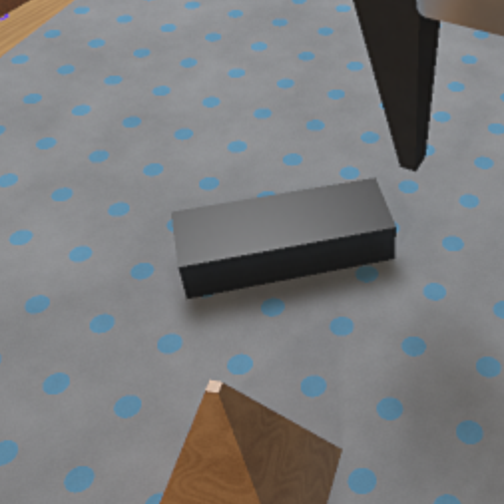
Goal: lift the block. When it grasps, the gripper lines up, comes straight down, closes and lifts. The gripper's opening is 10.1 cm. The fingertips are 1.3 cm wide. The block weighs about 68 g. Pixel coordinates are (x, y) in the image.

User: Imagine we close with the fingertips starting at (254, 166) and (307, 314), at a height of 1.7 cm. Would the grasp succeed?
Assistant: Yes
